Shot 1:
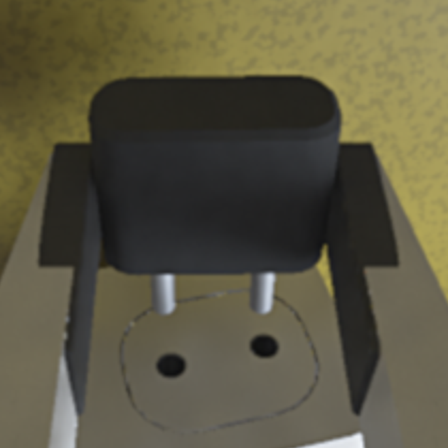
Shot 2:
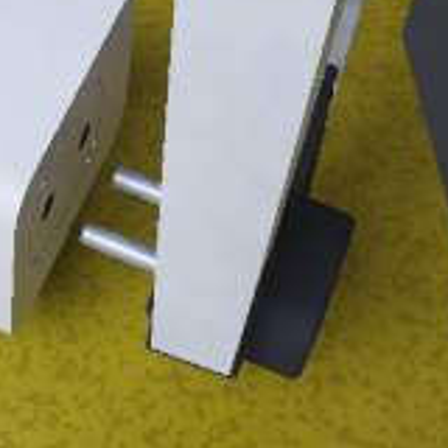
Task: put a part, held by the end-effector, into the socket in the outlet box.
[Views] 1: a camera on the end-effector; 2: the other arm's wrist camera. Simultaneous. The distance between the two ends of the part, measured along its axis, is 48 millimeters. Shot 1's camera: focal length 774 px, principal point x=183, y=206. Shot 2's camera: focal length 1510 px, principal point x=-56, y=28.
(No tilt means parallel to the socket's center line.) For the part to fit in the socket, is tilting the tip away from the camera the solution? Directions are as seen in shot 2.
Yes

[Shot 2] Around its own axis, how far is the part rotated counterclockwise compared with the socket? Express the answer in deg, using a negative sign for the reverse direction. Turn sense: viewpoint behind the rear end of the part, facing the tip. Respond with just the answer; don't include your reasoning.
-13

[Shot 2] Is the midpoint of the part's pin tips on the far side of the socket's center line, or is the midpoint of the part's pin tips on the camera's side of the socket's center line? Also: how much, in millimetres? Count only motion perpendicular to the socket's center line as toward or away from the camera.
far side, 5.1 mm

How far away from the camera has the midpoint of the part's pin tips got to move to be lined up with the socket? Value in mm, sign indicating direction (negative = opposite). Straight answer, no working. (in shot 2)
-5.1

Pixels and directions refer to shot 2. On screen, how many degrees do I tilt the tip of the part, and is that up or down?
2°, down

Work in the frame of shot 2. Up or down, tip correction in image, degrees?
Down 2°
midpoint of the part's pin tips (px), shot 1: x=211, y=307
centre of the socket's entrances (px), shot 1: x=218, y=355
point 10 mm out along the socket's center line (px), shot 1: x=219, y=325
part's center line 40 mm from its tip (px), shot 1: x=213, y=143
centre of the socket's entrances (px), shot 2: x=66, y=170
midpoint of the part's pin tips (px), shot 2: x=99, y=202
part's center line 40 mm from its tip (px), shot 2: x=288, y=281
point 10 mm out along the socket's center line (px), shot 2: x=113, y=187
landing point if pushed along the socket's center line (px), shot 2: x=64, y=190
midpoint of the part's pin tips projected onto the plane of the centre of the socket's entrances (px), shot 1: x=210, y=329

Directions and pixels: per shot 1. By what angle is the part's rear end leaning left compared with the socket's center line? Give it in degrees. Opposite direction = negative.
+1
